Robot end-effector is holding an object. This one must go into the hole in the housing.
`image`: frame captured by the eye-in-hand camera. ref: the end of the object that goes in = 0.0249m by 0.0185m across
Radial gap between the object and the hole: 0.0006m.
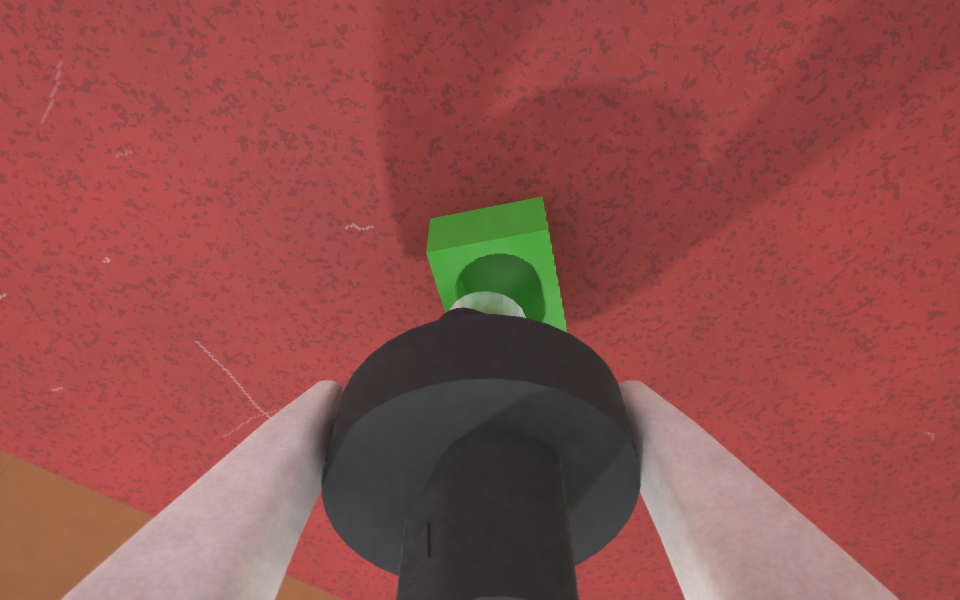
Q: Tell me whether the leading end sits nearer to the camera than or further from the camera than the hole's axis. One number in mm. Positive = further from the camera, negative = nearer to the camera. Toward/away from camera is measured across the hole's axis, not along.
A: 4
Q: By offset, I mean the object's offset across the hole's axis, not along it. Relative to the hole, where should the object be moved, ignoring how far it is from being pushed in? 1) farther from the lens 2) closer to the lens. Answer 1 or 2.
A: 2
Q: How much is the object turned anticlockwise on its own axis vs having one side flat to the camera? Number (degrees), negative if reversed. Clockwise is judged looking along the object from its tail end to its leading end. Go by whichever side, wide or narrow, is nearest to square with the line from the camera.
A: -23
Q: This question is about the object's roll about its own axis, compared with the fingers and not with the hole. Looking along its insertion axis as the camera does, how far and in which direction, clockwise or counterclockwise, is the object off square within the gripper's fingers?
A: It's 23° clockwise off square in the fingers.
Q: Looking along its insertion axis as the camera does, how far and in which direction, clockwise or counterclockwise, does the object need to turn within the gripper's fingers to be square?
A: It needs to turn 23° counterclockwise in the fingers.
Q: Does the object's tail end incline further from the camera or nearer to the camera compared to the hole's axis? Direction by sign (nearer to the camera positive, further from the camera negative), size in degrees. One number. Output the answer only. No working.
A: 0
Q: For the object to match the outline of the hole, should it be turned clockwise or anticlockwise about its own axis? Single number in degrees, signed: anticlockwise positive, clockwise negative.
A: 36
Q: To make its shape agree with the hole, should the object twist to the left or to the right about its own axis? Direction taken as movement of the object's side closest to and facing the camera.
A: Left
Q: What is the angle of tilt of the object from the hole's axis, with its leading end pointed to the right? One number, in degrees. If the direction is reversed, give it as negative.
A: 0
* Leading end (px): [479, 331]
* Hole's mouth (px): [501, 301]
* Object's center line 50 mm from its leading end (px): [479, 516]
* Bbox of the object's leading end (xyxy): [437, 291, 523, 368]
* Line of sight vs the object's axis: 39°
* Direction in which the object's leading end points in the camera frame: [0.00, -0.59, 0.81]
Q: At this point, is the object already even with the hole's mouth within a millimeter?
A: No
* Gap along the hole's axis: 6 mm
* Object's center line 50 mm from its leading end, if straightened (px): [479, 516]
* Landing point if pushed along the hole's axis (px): [479, 316]
